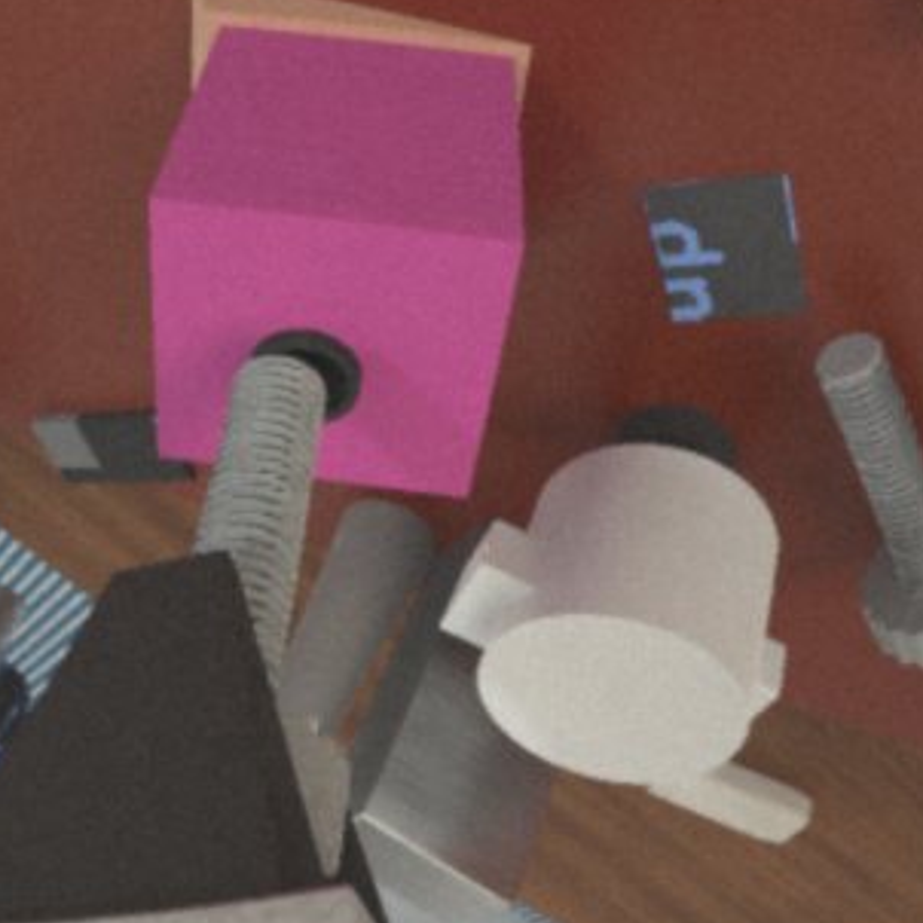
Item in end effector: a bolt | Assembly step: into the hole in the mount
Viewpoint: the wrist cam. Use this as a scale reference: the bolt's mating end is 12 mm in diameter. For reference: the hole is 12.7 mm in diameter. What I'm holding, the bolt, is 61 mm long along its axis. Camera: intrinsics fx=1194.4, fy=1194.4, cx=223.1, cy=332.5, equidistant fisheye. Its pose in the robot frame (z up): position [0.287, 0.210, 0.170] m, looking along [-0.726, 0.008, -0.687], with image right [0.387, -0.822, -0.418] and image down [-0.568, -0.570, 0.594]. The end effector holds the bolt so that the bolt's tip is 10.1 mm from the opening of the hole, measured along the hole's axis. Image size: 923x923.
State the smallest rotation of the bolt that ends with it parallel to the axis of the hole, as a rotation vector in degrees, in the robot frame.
[-1, 1, 0]
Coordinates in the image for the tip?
[280, 387]
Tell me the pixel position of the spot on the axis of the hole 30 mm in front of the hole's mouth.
[270, 554]
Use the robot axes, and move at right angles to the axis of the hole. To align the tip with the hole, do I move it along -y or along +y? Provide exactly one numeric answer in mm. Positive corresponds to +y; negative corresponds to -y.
-5.4
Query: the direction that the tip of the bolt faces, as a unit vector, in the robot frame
[-0.08, 0.25, -0.97]
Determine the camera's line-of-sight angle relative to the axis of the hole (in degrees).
43.6 degrees
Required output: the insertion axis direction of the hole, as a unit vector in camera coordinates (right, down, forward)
[0.18, -0.65, 0.74]
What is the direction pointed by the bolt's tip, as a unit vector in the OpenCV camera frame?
[0.17, -0.67, 0.72]
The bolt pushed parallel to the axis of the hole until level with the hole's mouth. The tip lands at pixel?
[290, 335]
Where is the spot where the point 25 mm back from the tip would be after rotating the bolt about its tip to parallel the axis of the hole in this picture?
[247, 540]
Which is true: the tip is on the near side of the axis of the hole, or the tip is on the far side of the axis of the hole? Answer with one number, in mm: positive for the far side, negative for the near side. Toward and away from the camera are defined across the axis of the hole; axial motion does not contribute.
-8.3
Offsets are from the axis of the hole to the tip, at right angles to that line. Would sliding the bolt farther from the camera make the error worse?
No
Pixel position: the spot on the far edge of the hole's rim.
[296, 415]
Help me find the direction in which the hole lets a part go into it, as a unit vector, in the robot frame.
[-0.10, 0.23, -0.97]
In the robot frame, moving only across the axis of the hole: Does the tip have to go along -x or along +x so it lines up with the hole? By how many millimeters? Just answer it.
-x, 6.9 mm
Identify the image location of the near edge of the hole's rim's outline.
[309, 350]
